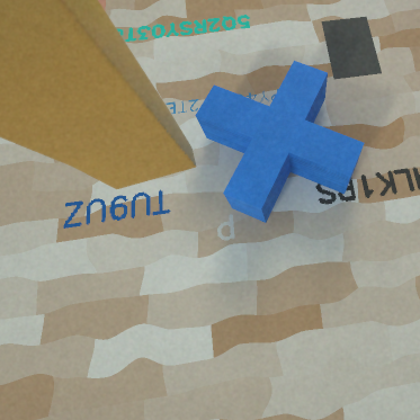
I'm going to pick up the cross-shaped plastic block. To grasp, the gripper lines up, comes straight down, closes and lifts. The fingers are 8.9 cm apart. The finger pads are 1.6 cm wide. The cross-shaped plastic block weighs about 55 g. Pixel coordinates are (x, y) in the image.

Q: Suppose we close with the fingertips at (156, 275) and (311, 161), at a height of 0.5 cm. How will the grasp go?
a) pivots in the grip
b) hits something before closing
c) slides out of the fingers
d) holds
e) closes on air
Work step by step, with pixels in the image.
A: Way in: a finger hits the cross-shaped plastic block at (309, 127).
Answer: b
